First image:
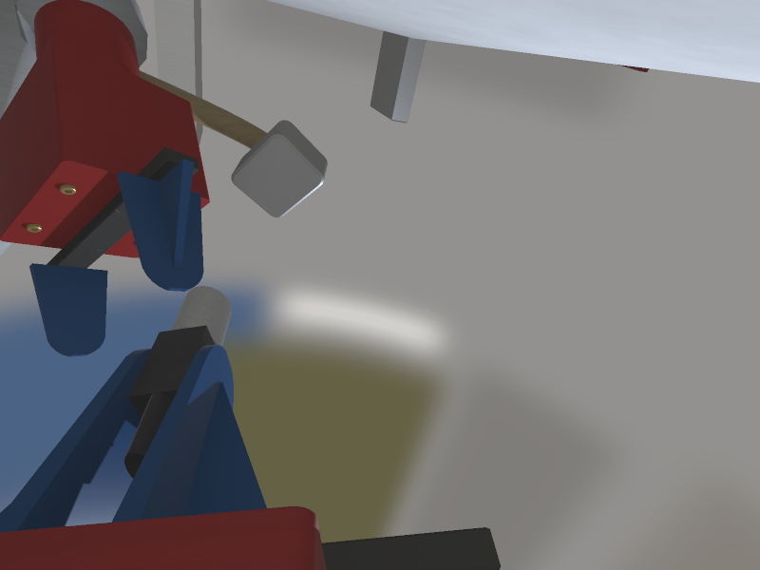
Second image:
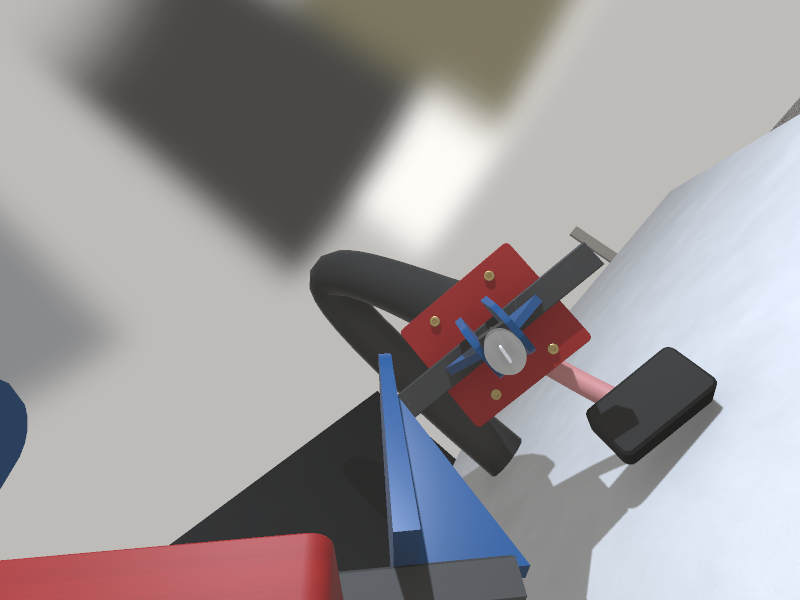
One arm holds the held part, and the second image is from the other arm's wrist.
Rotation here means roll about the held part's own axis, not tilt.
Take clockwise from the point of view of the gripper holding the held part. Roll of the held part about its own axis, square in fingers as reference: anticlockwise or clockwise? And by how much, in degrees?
anticlockwise, 5°
